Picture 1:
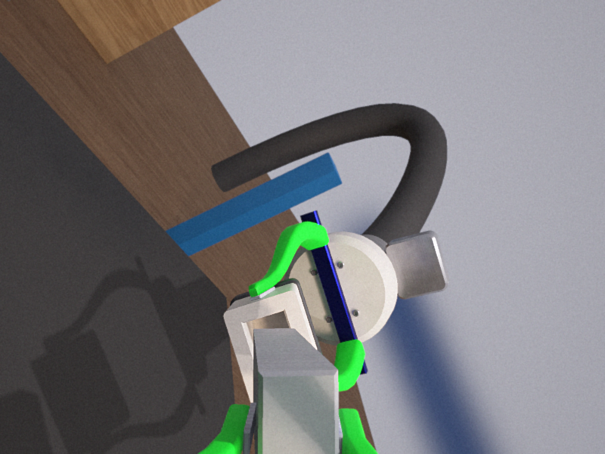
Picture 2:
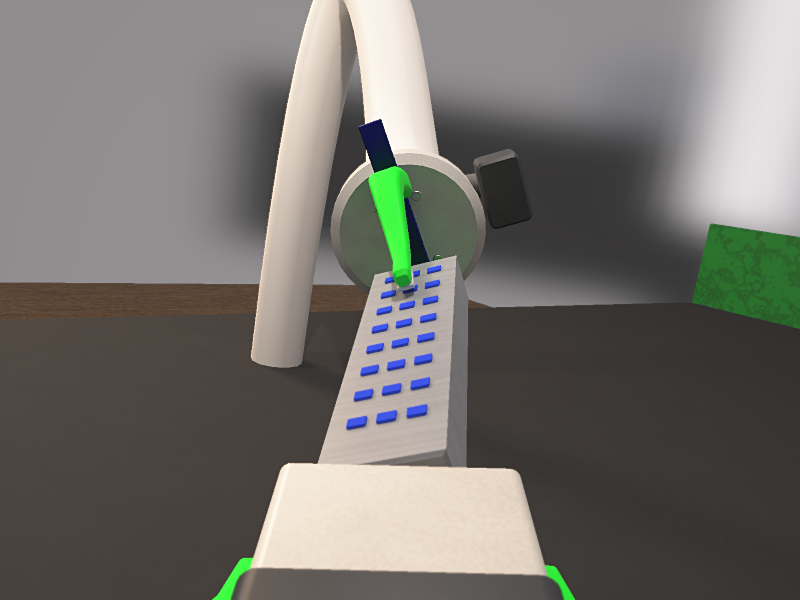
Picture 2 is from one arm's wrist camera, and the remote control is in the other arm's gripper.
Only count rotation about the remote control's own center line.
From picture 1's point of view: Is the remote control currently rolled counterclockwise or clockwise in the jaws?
Counterclockwise
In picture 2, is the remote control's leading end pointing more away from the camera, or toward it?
Toward
